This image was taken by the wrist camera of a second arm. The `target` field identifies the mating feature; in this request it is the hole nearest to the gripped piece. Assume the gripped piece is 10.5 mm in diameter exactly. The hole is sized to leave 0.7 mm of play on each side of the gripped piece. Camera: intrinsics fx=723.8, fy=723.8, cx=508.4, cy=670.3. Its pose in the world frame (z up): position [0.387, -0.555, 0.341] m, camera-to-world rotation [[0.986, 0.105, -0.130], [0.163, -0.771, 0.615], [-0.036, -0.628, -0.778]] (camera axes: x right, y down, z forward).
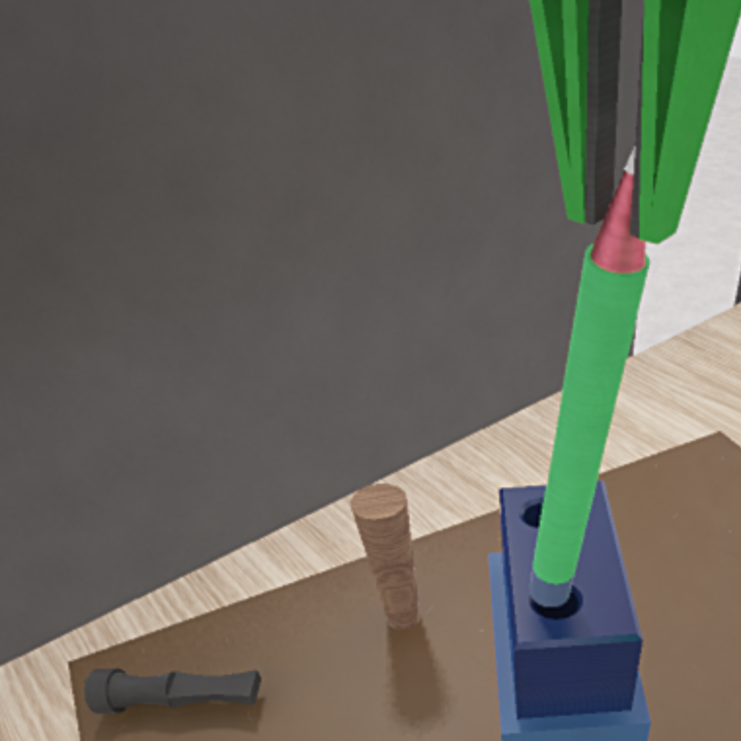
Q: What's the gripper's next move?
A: Tilt the gripped piece's back end 7° left and 6° away from the camera, pivoting on its bottom. Shift the gripped piece 1.9 mm right and 1.6 mm toward the camera. Then guide it straight in.
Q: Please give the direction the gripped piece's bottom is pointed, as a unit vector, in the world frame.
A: [-0.13, 0.09, -0.99]
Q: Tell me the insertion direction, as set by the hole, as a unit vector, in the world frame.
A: [0.00, 0.00, -1.00]
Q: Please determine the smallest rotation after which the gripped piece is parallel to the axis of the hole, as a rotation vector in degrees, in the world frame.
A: [-5, -8, 0]
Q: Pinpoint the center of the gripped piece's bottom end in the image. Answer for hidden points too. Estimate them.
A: (548, 593)
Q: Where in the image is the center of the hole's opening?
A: (556, 599)
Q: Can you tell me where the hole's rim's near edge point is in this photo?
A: (556, 616)
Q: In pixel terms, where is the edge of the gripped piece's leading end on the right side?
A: (565, 594)
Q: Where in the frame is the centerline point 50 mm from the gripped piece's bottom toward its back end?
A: (581, 436)
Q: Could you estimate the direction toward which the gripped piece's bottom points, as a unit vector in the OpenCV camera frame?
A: [-0.08, 0.54, 0.84]
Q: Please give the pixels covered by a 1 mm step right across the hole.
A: 3.9
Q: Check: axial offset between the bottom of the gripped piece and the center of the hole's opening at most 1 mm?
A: yes
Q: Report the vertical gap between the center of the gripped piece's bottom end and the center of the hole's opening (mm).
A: 0.8 mm
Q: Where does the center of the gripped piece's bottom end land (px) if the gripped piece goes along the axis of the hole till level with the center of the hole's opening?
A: (548, 595)
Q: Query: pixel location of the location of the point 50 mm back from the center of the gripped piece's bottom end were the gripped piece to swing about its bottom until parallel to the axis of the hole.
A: (550, 419)
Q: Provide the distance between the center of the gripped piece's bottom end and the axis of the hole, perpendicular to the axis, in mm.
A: 2.5 mm
